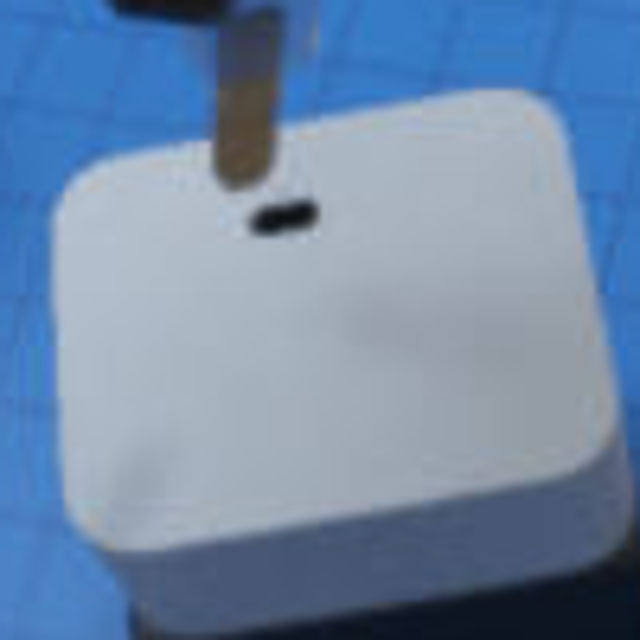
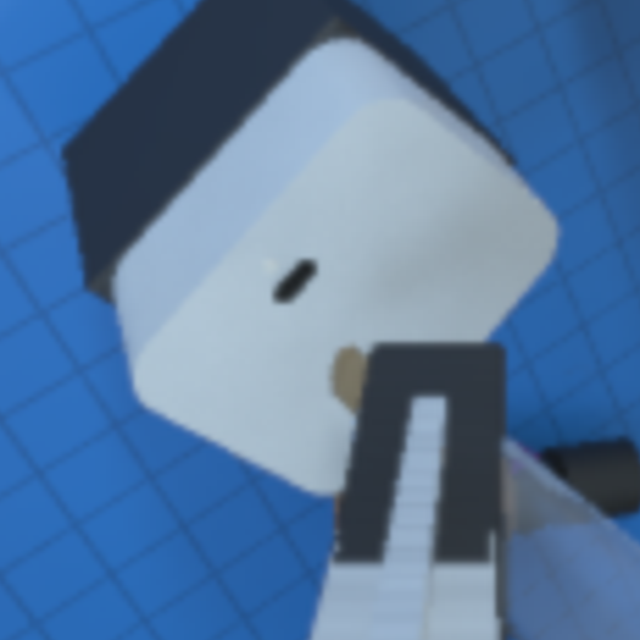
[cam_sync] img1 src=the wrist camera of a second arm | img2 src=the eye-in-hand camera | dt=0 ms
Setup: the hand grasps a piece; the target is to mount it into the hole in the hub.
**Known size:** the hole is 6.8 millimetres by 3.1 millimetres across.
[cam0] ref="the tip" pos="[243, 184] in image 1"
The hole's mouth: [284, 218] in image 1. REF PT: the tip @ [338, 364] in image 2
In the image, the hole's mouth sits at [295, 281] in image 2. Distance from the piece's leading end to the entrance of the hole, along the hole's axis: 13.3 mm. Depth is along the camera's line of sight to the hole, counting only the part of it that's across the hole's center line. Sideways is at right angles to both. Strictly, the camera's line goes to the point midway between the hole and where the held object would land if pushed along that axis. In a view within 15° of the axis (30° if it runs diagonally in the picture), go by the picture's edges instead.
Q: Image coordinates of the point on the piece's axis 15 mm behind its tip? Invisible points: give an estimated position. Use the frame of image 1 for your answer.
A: [248, 64]

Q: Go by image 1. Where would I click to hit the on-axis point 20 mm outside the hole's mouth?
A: [240, 99]

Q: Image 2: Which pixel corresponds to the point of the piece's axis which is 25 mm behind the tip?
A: [417, 439]

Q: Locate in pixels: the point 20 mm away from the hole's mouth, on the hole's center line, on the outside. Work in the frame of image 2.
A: [337, 373]

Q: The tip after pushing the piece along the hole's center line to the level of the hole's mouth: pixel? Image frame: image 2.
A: [310, 305]

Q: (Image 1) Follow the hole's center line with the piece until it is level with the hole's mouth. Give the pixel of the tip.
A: [273, 259]

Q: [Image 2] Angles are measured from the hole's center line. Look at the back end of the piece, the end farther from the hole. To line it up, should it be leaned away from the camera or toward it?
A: Away

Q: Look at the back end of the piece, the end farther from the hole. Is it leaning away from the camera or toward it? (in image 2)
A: Toward it

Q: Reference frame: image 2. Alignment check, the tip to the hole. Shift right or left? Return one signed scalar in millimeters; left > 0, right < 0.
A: +0.6

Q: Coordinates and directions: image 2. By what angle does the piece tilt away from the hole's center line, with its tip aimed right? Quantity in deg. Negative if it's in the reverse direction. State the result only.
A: -10

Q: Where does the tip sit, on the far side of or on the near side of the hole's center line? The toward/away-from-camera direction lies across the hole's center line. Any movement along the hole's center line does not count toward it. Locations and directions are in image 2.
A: Far side

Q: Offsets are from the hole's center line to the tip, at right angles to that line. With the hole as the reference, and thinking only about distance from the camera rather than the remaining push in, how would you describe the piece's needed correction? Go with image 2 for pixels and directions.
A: Closer to the camera

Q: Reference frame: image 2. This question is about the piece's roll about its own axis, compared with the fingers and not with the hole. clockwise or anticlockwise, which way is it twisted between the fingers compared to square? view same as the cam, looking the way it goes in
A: clockwise

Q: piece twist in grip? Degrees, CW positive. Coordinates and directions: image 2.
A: +31°

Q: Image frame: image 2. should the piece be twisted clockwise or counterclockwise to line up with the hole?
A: clockwise

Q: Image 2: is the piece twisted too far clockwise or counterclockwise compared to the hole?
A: counterclockwise
